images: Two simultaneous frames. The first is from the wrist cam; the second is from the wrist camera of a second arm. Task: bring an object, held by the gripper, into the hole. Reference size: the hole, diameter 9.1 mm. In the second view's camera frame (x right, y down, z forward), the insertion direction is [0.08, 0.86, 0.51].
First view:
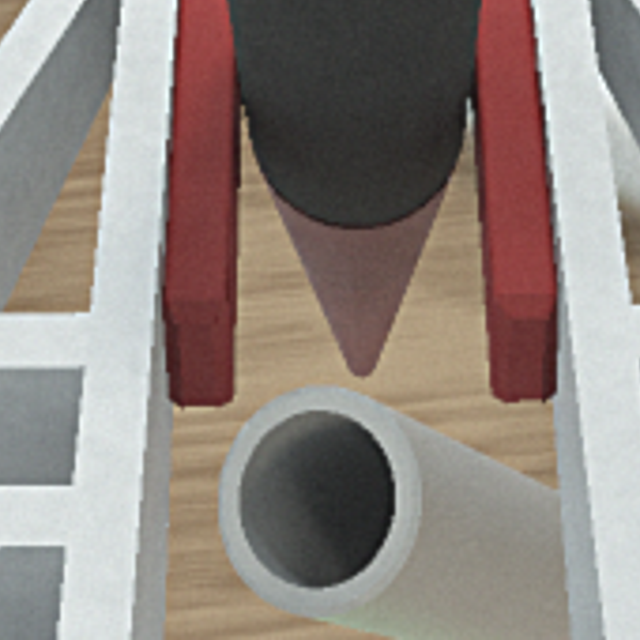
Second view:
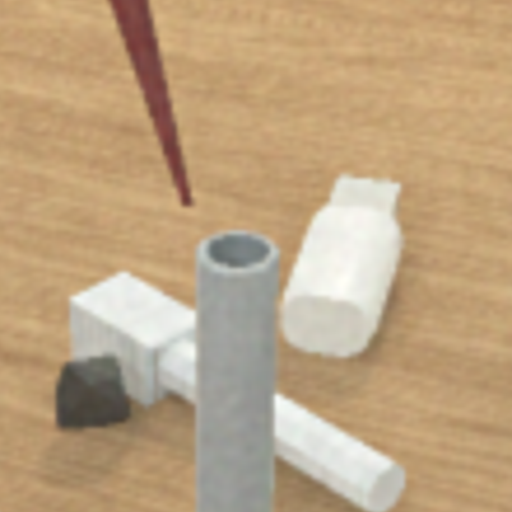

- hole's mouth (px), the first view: (316, 498)
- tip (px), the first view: (361, 361)
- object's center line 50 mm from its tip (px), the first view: (357, 143)
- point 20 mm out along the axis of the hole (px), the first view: (199, 455)
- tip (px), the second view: (187, 205)
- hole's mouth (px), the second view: (237, 250)
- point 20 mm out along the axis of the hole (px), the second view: (239, 128)
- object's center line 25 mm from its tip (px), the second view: (141, 44)
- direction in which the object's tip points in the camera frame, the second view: [0.31, 0.88, 0.37]
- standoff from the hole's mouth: 9 mm
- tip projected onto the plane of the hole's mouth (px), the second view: (187, 261)
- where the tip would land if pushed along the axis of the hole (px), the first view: (407, 386)

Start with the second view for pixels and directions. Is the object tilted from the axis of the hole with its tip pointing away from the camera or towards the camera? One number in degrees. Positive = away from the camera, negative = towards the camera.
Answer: -6

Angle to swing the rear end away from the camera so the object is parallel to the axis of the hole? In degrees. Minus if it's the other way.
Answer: -6

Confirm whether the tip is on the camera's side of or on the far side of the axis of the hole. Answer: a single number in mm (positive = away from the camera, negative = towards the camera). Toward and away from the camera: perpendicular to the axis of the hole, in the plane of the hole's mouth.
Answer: -3

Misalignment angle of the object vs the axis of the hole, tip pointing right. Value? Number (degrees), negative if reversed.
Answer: 15

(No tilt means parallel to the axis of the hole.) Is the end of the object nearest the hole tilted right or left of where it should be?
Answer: right
